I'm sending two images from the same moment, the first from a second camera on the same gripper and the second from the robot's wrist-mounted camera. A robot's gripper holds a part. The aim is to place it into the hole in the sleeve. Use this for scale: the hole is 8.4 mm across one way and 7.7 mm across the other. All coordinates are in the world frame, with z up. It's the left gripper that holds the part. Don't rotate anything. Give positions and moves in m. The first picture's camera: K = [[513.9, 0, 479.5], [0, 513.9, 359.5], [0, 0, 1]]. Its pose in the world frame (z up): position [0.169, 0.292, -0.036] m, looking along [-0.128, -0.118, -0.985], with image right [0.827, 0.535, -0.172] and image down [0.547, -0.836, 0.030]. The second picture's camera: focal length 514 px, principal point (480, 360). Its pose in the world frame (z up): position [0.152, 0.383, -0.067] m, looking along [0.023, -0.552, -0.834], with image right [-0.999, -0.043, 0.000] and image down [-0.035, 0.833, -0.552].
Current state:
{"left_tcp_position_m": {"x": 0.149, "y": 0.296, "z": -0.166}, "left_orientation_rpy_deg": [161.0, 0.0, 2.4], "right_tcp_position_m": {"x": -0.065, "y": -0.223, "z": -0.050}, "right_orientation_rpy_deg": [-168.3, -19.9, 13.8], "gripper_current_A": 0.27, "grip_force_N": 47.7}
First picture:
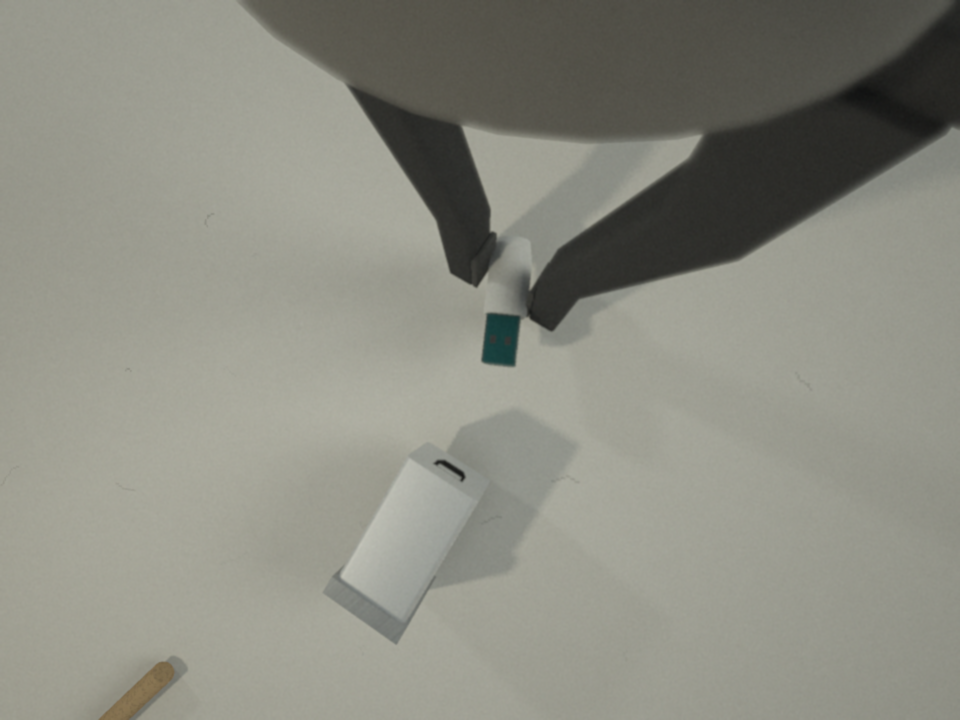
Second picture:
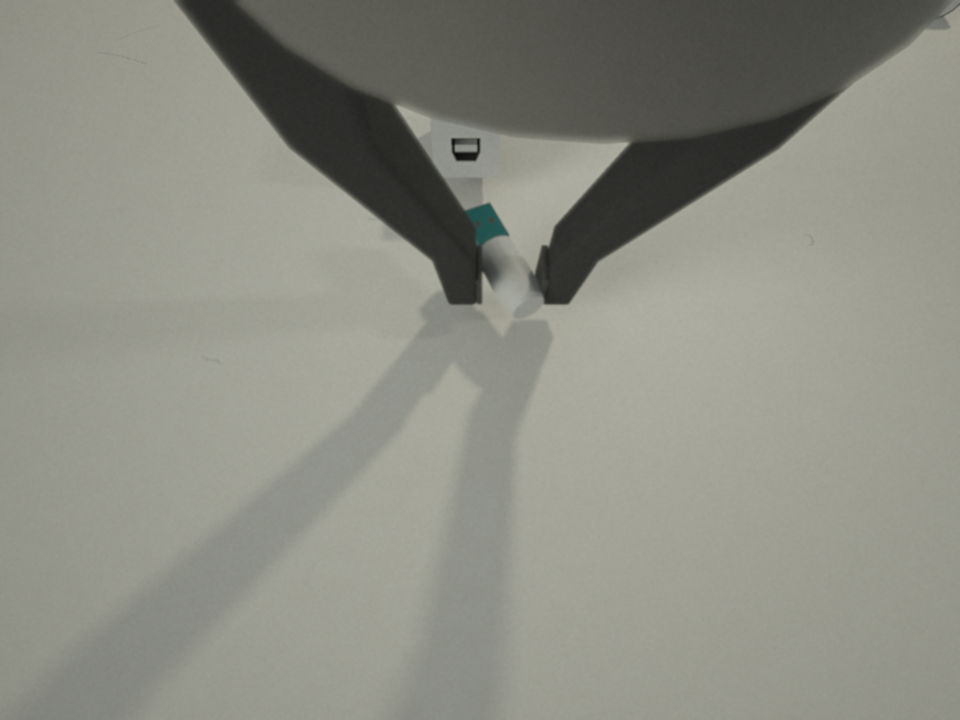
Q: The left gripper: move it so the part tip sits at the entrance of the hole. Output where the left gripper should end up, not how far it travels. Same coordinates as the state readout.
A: {"x": 0.153, "y": 0.268, "z": -0.166}

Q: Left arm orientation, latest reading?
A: [161.0, 0.0, 2.4]
